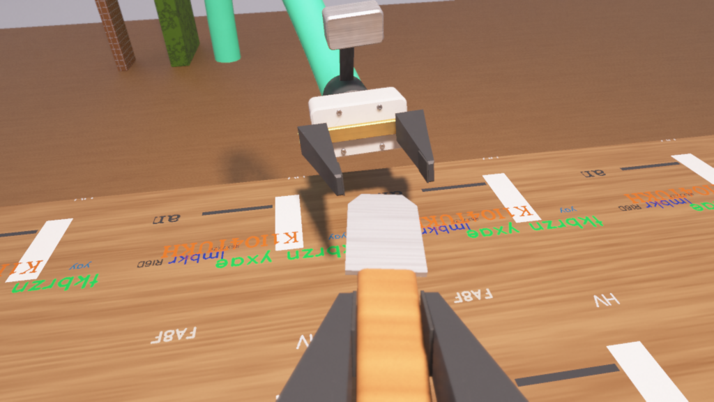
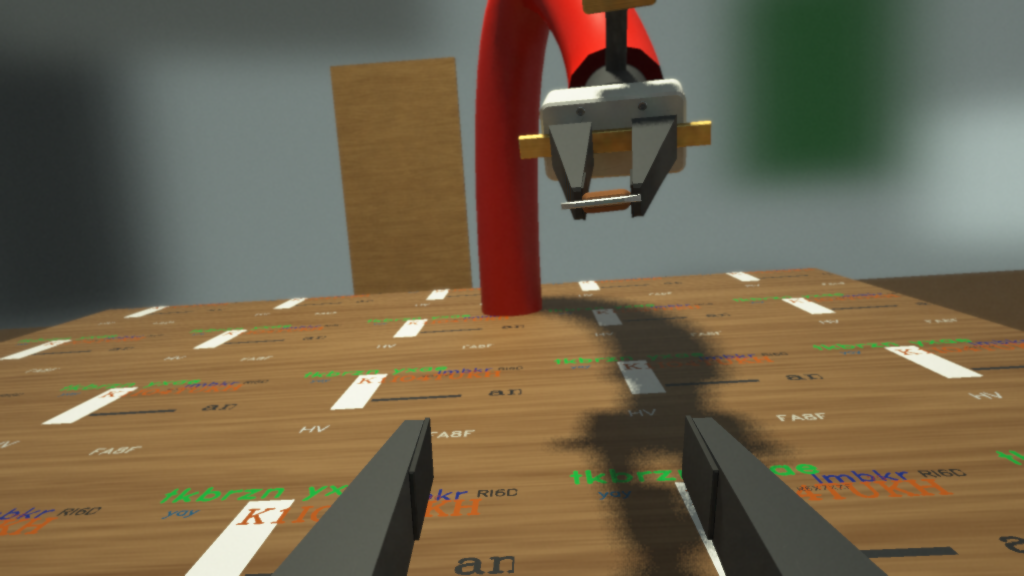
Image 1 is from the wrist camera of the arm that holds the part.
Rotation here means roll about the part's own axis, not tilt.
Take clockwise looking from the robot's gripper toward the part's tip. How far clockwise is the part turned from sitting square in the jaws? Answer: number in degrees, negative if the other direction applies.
3
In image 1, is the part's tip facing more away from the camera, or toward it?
away
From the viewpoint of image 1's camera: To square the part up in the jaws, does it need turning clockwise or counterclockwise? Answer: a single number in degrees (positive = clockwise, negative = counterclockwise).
-3
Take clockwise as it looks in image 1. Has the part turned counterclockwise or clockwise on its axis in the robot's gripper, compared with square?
clockwise
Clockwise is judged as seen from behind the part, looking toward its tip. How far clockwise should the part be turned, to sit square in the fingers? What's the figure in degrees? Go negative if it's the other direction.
-3
